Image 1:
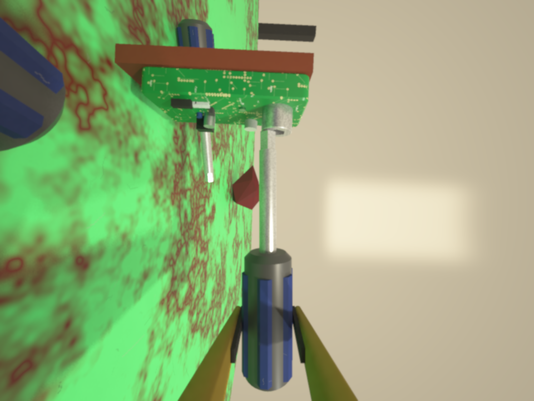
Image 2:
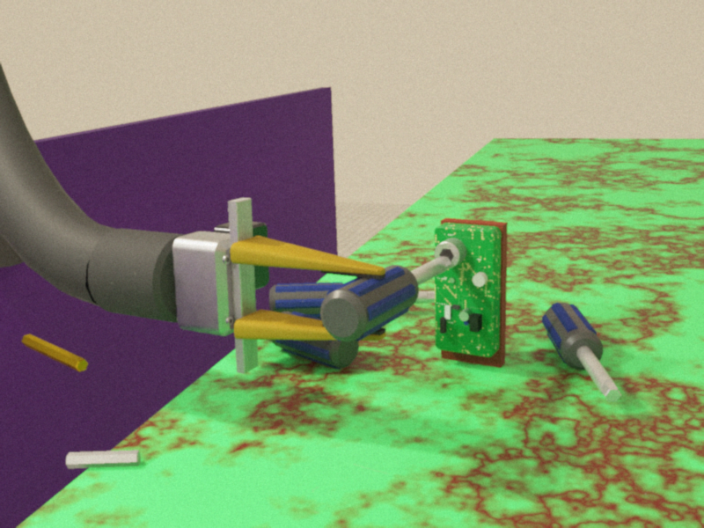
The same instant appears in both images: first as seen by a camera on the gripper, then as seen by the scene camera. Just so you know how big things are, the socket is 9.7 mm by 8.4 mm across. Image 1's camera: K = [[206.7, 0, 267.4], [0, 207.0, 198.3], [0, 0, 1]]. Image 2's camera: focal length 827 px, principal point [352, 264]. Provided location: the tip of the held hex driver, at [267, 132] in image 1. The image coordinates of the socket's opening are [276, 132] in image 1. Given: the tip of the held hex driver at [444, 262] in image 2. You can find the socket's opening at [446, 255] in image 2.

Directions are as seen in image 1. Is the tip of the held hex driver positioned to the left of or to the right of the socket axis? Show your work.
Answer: Leading end at [267, 132], socket at [276, 132]
Gap along the axis ≈ 0.3 mm
Pushed straight in, it lands at [267, 131]
Its miss has a component of 8.6 px left
Scale that way ≈ 1.86 px/mm
Offset = 8.6 / 1.86 = 4.6 mm
So: left

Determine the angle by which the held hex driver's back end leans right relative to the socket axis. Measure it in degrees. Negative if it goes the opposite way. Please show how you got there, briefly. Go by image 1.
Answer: Leading end at [267, 132]
50 mm back along its center line: [267, 225]
If it were straight, that would be at [263, 225]
The difference has a component of 4.1 px right
At about 1.87 px/mm, that's 4.1 / 1.87 = 2.2 mm
Its back end leans asin(2.2 / 50) = 3° that way, so its leading end points left
So: 3

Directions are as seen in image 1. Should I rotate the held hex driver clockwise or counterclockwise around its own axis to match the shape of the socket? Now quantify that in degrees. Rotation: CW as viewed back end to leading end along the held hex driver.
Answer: 0°

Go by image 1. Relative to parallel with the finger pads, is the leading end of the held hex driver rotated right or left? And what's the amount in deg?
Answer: 0°
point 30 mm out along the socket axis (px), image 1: [274, 188]
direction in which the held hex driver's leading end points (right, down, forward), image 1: [0.00, -1.00, 0.00]
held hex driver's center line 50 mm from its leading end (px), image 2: [410, 280]
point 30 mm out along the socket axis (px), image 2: [426, 267]
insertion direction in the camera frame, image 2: [0.48, -0.24, 0.85]
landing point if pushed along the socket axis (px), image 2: [444, 262]

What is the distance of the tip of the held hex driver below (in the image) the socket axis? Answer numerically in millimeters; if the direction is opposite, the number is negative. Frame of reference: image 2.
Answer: 4.7

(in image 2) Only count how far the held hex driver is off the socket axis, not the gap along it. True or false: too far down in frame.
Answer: True
